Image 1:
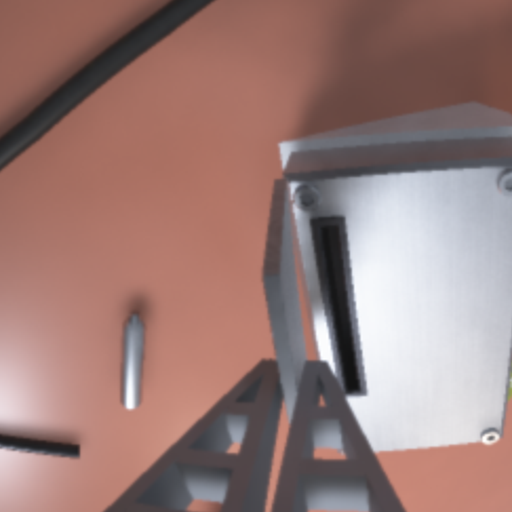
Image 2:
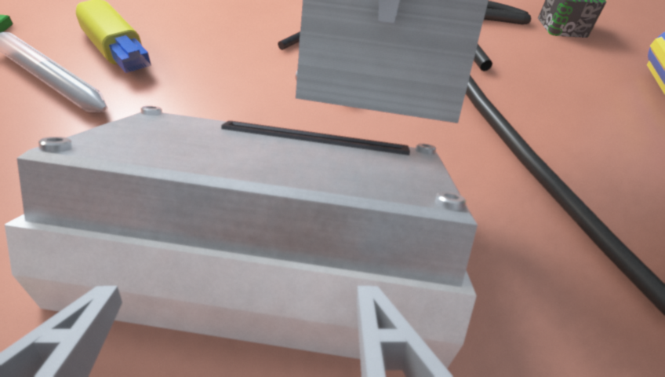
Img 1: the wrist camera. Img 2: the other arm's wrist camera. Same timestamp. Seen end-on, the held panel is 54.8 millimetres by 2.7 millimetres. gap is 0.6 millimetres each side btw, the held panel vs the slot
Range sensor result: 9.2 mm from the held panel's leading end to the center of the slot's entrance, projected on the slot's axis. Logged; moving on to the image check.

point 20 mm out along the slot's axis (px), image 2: (323, 72)
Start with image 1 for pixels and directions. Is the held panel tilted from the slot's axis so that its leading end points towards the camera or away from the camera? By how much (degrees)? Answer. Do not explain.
away, 1.3°
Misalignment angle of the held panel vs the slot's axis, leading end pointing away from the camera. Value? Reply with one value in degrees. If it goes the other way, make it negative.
1.3
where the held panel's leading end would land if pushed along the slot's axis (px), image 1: (296, 266)
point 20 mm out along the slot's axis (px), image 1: (339, 371)
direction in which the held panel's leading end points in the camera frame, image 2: [-0.11, 0.89, 0.44]
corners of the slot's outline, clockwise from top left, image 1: (320, 228), (336, 227), (359, 391), (346, 392)
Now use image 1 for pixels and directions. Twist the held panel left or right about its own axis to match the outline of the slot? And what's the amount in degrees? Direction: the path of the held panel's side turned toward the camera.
left, 3.8°
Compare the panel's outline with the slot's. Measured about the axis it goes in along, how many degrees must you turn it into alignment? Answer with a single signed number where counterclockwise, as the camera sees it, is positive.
+3.8 degrees
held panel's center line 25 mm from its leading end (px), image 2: (387, 31)
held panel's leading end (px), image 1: (292, 287)
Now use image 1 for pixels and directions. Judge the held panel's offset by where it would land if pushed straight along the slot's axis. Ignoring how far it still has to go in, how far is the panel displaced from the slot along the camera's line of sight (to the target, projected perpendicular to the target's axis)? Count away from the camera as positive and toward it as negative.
-15.3 mm
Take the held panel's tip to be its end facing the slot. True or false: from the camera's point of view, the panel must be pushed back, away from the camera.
True
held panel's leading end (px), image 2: (375, 110)
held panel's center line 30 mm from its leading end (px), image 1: (292, 375)
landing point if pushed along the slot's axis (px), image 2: (371, 136)
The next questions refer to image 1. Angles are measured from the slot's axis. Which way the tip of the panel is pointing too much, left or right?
It points too much to the left.
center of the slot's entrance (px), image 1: (341, 320)
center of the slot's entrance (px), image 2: (316, 135)
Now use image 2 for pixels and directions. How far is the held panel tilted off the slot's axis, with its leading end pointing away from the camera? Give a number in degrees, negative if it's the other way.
5.9
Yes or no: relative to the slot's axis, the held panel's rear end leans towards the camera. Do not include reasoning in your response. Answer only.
yes
